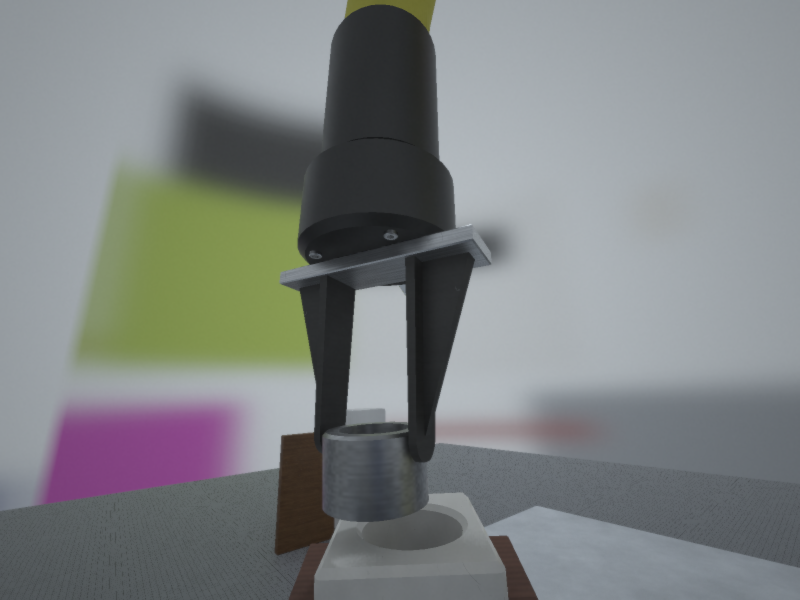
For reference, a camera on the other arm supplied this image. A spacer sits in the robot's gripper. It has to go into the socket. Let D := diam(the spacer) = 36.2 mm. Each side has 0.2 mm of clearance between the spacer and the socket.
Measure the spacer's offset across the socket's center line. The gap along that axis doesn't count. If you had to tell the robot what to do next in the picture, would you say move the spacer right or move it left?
I'd say move it right.
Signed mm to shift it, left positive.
-12.3 mm
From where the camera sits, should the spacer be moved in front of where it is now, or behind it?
behind
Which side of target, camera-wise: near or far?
Near.
